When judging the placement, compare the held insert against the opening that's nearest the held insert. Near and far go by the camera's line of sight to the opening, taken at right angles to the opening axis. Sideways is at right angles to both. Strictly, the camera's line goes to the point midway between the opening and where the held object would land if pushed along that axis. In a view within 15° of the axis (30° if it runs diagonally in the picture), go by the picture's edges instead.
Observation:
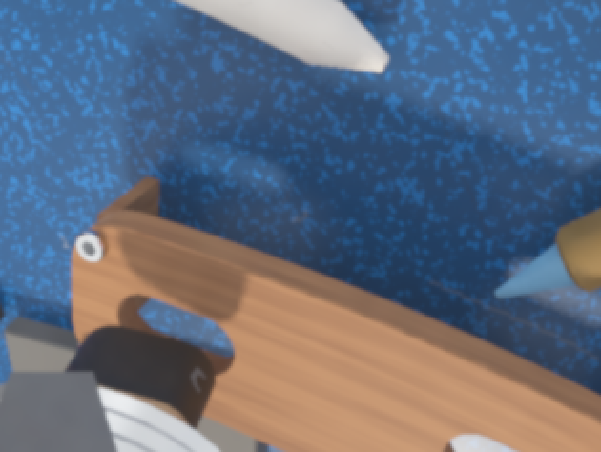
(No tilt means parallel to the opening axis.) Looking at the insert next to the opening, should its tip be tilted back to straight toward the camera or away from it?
Its tip should be tilted back toward the camera.
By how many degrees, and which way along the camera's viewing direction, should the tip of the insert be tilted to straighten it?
7.4° toward the camera
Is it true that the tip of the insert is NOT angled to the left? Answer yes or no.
no
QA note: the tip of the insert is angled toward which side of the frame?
Left
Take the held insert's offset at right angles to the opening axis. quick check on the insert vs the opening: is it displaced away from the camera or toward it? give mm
toward the camera, 2.1 mm
